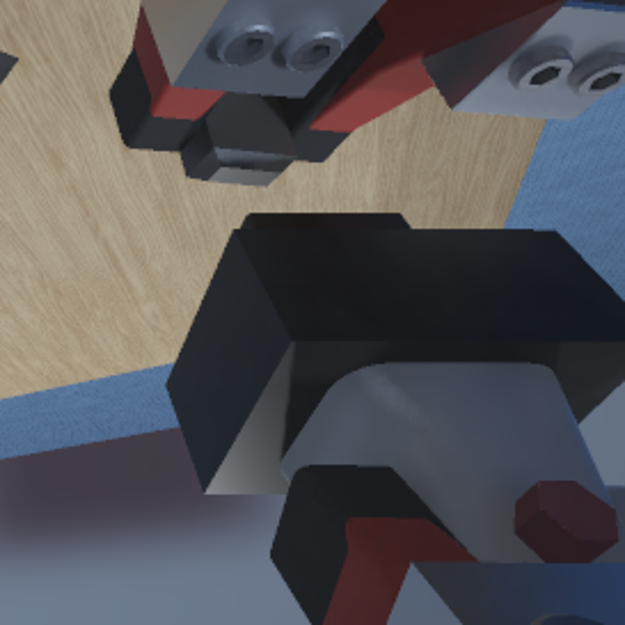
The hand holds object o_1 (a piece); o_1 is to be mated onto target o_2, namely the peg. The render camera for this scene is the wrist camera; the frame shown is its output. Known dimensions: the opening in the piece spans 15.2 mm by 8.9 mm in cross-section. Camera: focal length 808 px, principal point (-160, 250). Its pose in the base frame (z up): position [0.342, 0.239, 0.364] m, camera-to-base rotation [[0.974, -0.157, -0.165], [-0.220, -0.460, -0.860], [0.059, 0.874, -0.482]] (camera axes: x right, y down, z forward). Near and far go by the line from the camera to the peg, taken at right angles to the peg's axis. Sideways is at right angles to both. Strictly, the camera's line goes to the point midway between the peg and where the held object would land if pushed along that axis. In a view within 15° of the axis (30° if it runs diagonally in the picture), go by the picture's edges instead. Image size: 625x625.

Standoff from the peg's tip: 14 mm
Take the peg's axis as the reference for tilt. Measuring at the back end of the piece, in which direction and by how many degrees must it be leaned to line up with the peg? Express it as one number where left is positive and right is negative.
+8°
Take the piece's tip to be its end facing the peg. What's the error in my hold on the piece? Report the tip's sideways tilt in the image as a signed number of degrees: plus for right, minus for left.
-8°
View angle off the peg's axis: 60°
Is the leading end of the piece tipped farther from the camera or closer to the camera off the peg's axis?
Farther
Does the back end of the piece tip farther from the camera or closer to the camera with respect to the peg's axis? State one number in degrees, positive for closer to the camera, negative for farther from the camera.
16
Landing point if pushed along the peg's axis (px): (275, 170)
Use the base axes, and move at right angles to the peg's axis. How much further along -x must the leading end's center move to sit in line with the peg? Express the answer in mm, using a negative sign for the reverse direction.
4
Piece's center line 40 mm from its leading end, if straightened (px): (402, 544)
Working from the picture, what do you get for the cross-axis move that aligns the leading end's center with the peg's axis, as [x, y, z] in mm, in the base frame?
[-4.4, -0.7, -0.2]
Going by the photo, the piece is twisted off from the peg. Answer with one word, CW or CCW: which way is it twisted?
CCW
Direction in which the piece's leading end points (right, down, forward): [0.01, -0.68, 0.73]
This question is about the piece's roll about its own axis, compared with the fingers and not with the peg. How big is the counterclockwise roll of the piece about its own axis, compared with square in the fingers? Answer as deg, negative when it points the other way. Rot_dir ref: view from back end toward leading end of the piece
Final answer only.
0
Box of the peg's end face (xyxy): [207, 166, 282, 187]
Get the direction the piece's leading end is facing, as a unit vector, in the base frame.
[-0.01, -0.32, -0.95]
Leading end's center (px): (303, 251)
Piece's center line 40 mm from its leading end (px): (456, 507)
